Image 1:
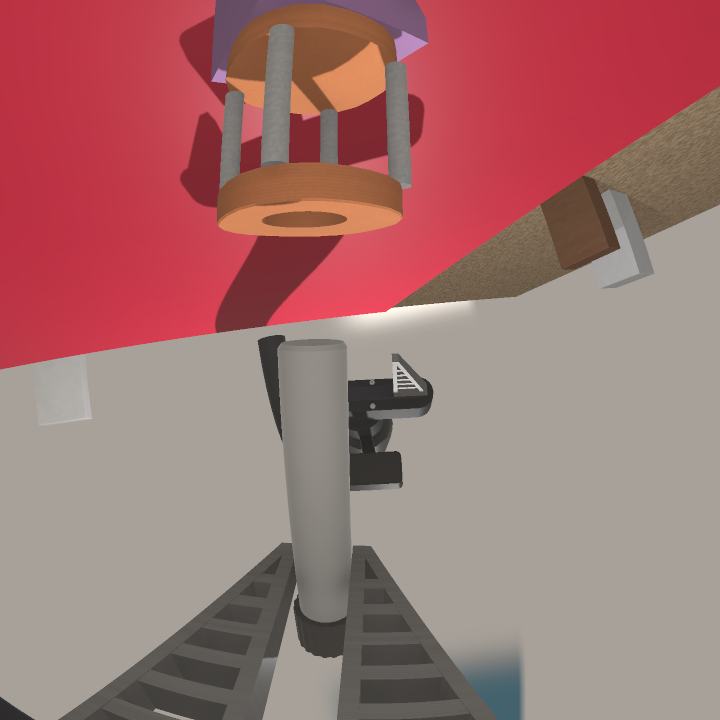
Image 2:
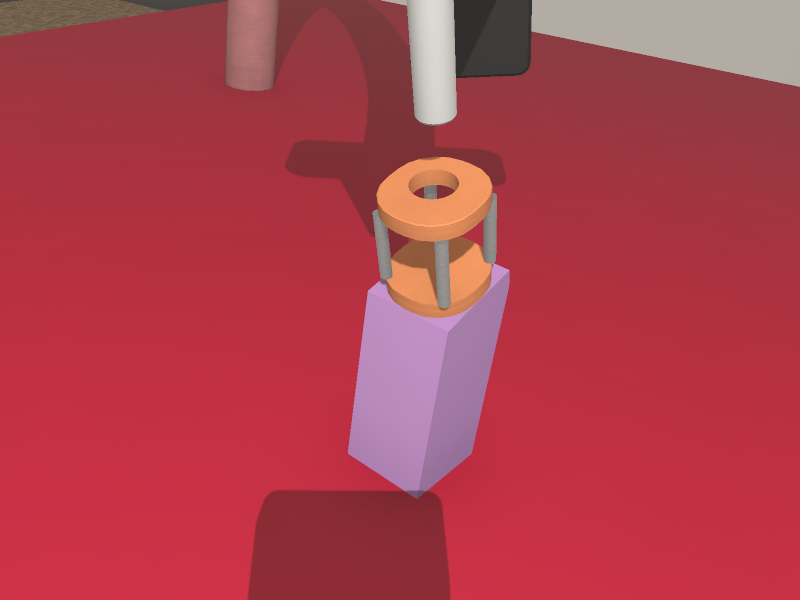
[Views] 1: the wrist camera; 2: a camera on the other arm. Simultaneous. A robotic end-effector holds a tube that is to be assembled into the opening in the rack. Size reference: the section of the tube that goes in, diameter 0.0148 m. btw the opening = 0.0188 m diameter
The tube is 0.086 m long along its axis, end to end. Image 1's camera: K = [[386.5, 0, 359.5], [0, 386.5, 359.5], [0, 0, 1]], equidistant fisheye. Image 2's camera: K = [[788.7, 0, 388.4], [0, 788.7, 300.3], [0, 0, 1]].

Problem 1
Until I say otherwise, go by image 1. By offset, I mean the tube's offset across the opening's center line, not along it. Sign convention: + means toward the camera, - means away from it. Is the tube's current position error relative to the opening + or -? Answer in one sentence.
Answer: The error is +.

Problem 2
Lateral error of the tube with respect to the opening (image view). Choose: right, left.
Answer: Right

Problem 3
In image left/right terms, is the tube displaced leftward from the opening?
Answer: No

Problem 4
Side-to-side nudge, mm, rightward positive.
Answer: -1.3 mm
